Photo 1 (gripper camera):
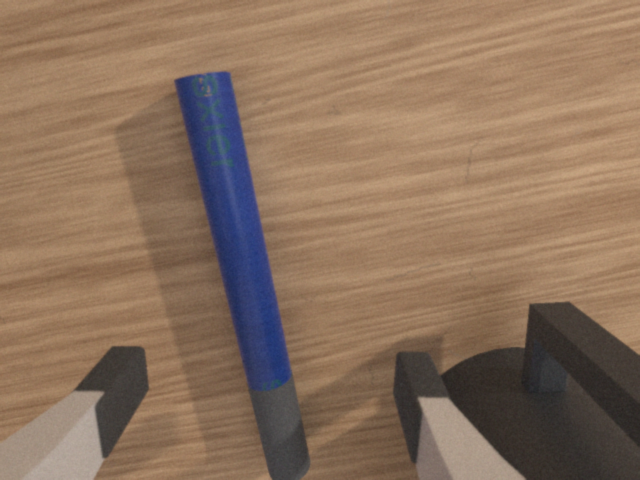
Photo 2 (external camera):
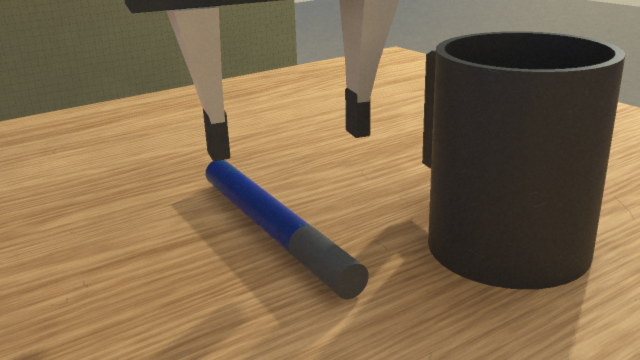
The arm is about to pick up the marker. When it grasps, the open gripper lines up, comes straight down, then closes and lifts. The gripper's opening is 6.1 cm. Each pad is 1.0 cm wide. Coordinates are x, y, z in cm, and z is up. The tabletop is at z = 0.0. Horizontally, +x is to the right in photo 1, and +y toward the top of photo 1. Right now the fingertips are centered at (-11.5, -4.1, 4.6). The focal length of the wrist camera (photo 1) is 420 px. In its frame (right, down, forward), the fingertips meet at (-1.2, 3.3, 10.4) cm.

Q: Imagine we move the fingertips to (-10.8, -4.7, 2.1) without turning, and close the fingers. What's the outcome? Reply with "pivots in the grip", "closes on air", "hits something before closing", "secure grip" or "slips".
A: closes on air

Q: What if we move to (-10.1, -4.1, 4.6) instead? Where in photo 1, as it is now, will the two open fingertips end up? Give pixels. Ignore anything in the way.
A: (204, 368) and (450, 373)

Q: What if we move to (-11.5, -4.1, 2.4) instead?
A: (176, 326) and (381, 330)

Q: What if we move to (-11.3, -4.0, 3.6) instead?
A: (170, 342) and (396, 347)

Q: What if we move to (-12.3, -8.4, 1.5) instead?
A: (173, 424) and (349, 427)

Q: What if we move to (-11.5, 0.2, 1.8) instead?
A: (168, 177) and (384, 182)

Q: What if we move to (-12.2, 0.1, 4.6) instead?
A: (91, 201) and (371, 207)
